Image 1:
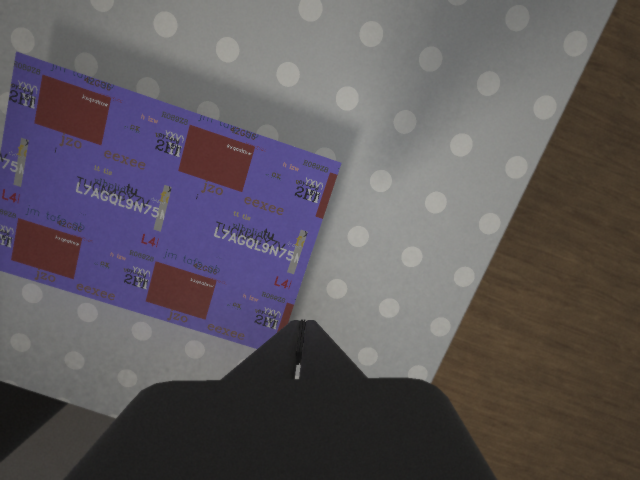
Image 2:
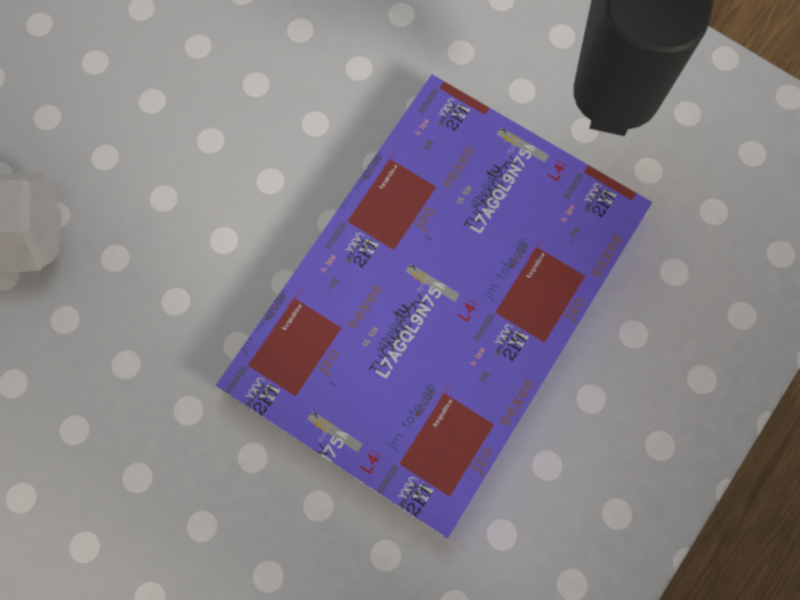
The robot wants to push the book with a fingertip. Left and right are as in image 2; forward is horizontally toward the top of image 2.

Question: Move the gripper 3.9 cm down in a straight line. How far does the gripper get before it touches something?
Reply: All the way
